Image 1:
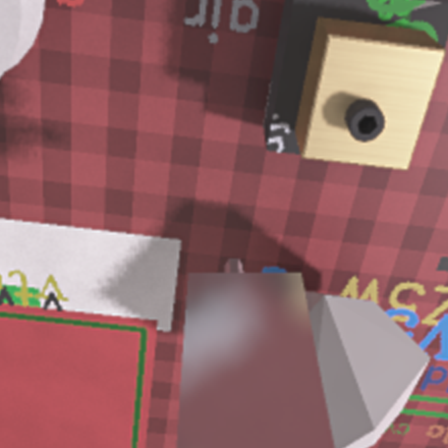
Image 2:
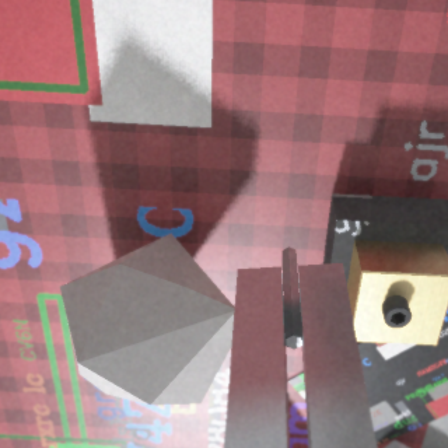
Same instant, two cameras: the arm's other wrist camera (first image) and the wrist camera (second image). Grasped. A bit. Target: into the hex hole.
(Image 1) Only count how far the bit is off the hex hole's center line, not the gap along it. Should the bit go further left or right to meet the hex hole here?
right
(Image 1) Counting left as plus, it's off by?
35.5 mm
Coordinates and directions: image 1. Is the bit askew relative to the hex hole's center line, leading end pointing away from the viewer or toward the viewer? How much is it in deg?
Hard to tell from this view: somewhere between 6° toward and 26° away. A closer look or another angle would help.
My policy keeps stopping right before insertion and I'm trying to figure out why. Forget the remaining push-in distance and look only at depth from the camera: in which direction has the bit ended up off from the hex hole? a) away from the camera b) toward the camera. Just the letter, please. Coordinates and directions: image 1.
a
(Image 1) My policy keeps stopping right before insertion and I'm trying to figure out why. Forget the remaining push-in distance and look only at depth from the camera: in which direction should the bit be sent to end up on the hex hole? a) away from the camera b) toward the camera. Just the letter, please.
b
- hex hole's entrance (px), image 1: x=367, y=125
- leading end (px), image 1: x=233, y=264
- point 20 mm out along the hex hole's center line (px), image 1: x=386, y=161
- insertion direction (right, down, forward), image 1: [0.02, -0.60, 0.80]
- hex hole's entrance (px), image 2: x=398, y=318
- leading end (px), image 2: x=289, y=253
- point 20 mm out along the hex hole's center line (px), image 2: x=411, y=364
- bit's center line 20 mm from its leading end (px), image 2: x=291, y=299
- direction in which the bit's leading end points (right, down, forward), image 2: [0.02, -0.60, 0.80]
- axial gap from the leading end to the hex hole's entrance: 8.5 mm
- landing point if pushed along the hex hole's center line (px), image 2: x=288, y=236
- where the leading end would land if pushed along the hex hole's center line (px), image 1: x=233, y=247
